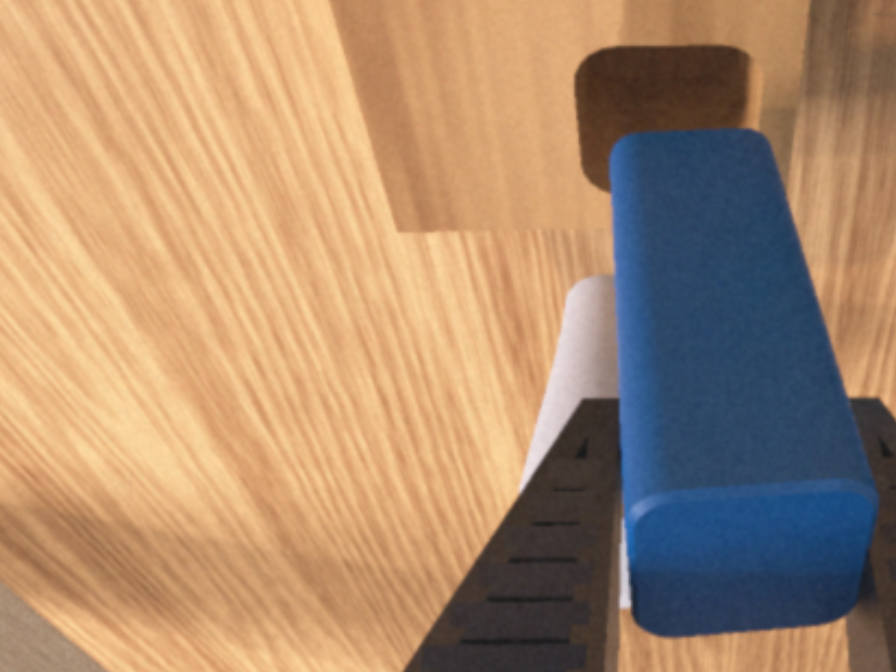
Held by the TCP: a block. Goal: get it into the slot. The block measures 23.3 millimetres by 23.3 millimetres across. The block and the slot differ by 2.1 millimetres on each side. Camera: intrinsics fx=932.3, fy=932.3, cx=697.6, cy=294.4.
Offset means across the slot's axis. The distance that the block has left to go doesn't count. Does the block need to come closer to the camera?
Yes.
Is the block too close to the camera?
No.
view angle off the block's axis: 34°
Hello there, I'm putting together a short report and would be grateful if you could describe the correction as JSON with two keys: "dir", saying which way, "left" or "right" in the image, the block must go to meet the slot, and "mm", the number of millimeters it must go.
{"dir": "left", "mm": 2.7}
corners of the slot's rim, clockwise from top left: (569, 46), (765, 44), (753, 192), (583, 196)
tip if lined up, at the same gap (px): (671, 168)
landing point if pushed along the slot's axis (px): (688, 153)
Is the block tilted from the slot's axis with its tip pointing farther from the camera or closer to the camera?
farther
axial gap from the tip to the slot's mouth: 10.4 mm
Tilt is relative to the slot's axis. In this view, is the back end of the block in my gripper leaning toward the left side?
No
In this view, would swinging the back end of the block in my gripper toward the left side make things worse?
No
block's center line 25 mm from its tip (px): (708, 304)
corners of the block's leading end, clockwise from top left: (613, 135), (767, 128), (760, 252), (621, 259)
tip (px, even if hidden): (691, 197)
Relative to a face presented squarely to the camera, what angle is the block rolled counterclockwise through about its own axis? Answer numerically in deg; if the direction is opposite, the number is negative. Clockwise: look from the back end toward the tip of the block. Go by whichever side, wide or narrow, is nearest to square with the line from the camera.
-8
